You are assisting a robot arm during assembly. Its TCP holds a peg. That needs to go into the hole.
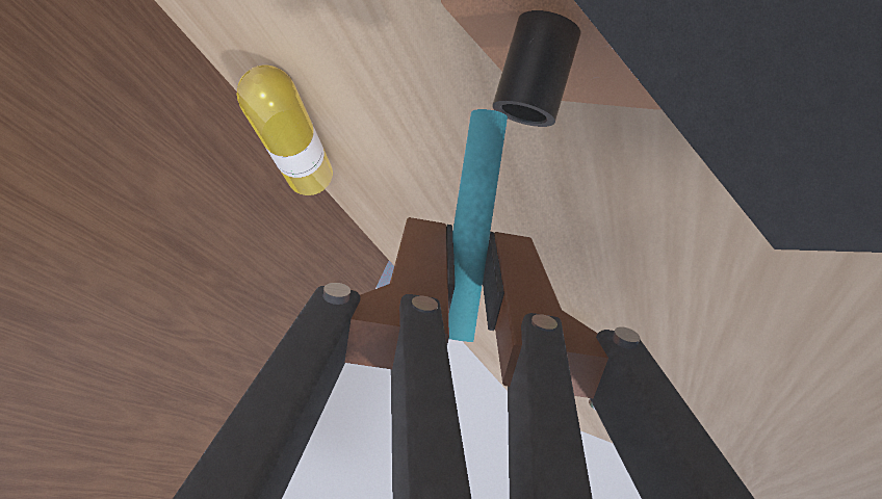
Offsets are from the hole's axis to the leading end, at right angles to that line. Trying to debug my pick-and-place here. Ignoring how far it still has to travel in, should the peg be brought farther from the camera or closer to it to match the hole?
Farther
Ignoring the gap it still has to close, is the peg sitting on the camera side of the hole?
Yes
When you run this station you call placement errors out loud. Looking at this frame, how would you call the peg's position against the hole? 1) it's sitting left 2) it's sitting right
1
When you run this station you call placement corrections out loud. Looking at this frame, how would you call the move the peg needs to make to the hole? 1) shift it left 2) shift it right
2
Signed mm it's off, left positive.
7.5 mm
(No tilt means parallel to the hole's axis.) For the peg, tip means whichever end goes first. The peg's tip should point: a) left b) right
b
